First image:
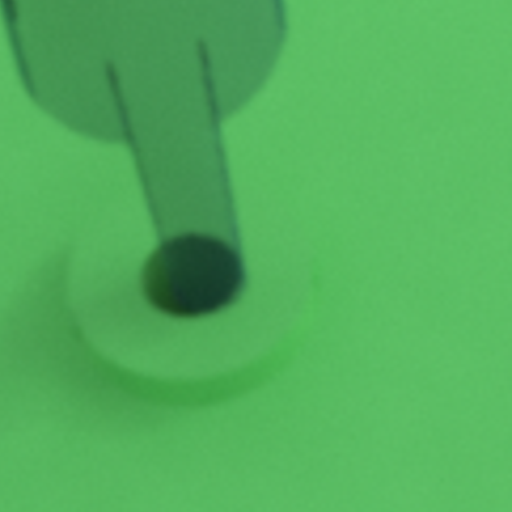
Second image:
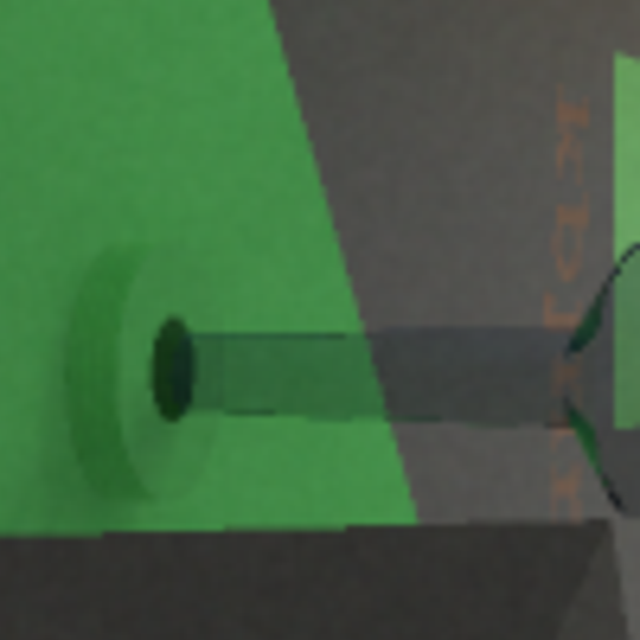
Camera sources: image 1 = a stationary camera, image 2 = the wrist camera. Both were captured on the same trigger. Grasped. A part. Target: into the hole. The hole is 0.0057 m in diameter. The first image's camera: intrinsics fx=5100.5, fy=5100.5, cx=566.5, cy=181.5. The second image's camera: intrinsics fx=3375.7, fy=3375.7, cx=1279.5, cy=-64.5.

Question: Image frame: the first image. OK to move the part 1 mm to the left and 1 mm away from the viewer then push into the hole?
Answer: Yes. It's already straight, so go ahead.

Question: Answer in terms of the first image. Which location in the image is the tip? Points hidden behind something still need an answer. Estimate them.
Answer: [210, 282]

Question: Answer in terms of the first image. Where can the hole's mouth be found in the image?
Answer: [190, 275]

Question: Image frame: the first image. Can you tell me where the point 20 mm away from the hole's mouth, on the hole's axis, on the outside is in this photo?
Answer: [146, 60]

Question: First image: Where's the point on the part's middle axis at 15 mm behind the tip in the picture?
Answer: [173, 131]

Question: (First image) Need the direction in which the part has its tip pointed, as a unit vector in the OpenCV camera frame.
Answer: [0.07, 0.55, 0.83]

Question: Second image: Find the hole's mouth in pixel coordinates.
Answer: [173, 369]

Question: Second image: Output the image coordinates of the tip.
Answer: [187, 373]

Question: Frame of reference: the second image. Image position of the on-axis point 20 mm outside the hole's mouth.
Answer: [544, 361]

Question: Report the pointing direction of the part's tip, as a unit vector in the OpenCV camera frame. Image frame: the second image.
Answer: [-1.00, 0.00, 0.09]

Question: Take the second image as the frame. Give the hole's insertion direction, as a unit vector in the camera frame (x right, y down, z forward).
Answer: [-1.00, 0.03, 0.09]

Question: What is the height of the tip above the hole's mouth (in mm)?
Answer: 0

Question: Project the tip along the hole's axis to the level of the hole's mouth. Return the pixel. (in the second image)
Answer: [183, 373]

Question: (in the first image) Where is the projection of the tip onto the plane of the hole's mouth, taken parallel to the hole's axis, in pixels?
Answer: [210, 284]
